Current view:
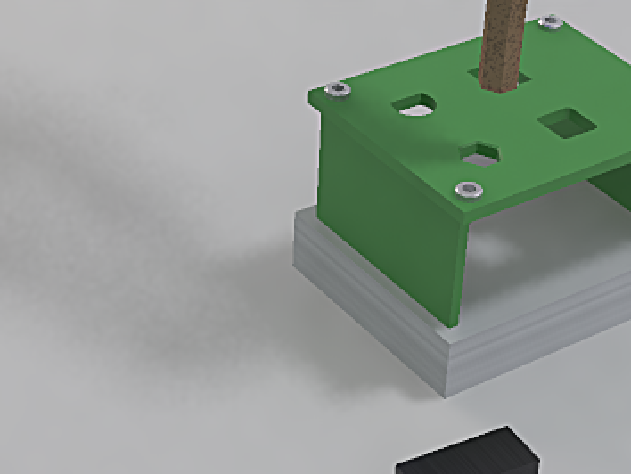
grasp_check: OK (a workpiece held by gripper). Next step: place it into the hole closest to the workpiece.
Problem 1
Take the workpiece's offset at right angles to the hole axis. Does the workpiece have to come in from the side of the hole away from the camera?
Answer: Yes
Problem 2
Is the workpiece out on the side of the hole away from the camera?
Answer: Yes
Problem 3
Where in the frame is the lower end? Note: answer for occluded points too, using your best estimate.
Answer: [497, 83]
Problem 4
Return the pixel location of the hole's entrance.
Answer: [480, 153]
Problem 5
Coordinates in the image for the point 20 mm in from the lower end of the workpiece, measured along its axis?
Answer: [505, 9]
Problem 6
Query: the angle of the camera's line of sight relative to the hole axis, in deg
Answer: 58°
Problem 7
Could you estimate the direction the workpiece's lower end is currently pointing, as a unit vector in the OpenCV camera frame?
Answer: [-0.06, 0.76, 0.64]
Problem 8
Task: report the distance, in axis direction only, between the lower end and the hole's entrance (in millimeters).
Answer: 19.0 mm
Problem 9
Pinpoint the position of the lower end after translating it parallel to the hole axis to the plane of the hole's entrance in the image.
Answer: [489, 149]
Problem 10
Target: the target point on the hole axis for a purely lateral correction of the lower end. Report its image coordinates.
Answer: [487, 87]
